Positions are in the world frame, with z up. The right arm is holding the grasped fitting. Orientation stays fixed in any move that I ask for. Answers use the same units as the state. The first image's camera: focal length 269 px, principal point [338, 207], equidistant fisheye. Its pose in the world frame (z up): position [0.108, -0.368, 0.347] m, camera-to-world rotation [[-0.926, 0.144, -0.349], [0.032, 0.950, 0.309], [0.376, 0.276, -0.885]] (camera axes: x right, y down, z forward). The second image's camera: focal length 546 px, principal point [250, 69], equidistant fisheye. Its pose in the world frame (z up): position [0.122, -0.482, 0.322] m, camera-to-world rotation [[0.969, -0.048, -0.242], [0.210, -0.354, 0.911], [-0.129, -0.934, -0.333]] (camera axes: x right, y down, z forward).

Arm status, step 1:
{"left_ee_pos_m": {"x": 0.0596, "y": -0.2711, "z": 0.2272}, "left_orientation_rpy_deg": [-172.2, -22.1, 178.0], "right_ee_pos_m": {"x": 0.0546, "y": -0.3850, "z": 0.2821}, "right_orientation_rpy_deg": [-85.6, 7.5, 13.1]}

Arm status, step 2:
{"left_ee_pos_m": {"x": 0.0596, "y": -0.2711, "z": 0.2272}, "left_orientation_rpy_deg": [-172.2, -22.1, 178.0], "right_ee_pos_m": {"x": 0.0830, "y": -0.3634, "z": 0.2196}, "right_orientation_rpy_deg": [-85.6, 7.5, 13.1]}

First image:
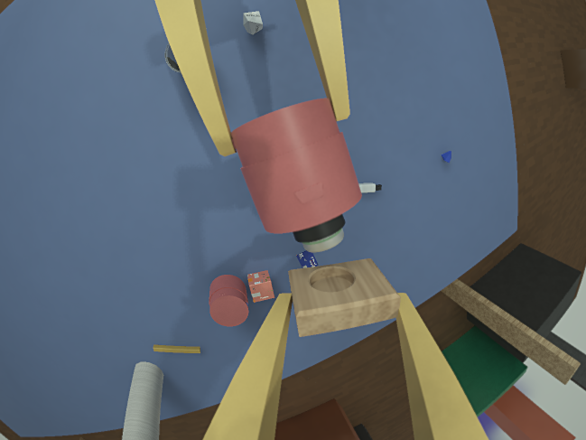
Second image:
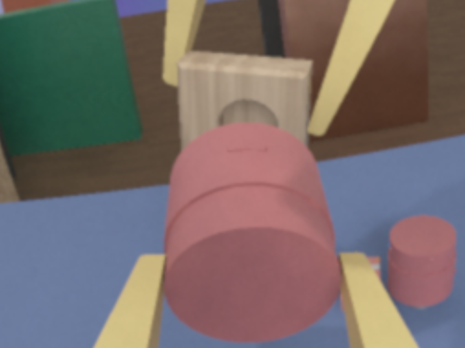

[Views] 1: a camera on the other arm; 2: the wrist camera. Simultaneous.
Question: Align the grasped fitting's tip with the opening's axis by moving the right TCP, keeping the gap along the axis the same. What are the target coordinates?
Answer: {"x": 0.0795, "y": -0.3634, "z": 0.2184}
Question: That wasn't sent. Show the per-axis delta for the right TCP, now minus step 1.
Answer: {"x": 0.0284, "y": 0.0216, "z": -0.0625}
